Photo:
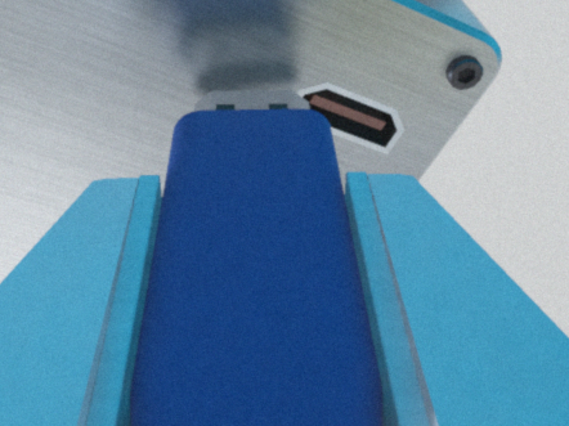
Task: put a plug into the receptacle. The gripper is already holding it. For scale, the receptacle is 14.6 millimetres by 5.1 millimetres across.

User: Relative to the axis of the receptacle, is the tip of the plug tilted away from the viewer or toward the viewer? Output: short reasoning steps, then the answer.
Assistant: If it were straight, the plug would be seen about 33° from end-on
It's seen about 30° from end-on
Its back end leans 33 - 30 = 3° toward the viewer, so its tip points away from the viewer
Answer: away
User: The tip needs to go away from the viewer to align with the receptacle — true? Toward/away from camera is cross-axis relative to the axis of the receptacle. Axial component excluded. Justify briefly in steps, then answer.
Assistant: Tip at (251, 105), receptacle at (349, 116)
Gap along the axis ≈ 3.5 mm
Pushed straight in, it lands at (249, 90)
Its miss has a component of 50.9 px toward the viewer
Scale that way ≈ 6.4 px/mm
Offset = 50.9 / 6.4 = 8.0 mm
Answer: yes
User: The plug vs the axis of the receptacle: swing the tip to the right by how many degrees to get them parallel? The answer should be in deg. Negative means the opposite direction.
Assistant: -4
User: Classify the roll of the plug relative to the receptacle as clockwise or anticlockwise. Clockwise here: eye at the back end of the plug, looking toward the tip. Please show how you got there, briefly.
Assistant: Across its tip, its midline runs from (195, 106) to (308, 104)
Matched to the receptacle, that would run from (200, 83) to (301, 126)
So it's rolled about 27° anticlockwise
Answer: anticlockwise
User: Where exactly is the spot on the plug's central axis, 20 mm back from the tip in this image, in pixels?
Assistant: (253, 205)
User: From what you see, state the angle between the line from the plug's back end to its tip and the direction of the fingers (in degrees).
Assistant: 0
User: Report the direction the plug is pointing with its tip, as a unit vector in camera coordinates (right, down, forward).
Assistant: [-0.01, -0.49, 0.87]
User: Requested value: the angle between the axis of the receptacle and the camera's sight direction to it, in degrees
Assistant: 36
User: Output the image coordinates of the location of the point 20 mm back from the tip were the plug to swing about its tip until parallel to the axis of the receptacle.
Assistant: (269, 212)
